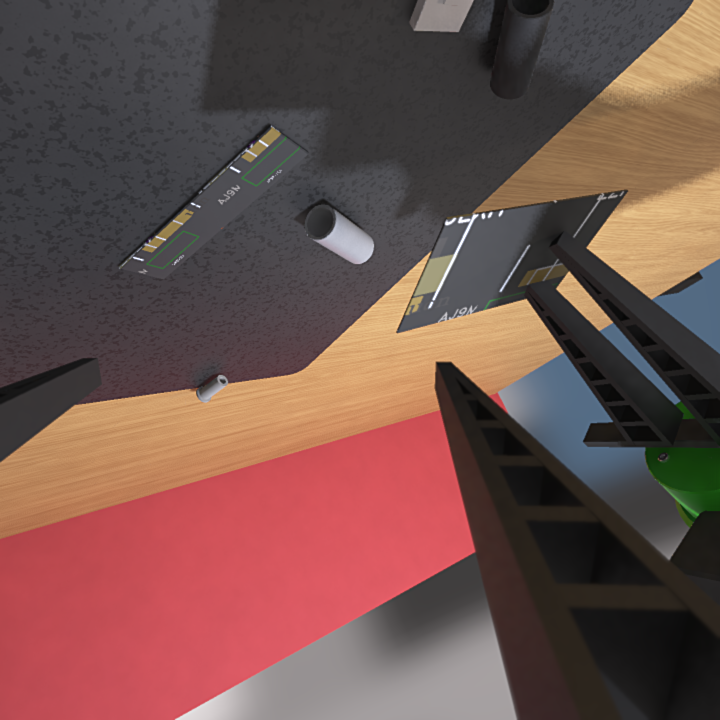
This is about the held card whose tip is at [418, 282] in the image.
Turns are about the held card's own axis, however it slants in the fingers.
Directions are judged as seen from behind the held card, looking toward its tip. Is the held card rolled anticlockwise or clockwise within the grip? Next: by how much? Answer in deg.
30° clockwise
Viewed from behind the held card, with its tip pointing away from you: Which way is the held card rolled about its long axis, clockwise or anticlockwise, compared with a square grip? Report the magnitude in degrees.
30° clockwise
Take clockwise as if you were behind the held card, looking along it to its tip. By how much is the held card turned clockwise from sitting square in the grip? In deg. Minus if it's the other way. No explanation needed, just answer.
+30
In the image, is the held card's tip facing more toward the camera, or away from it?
Toward
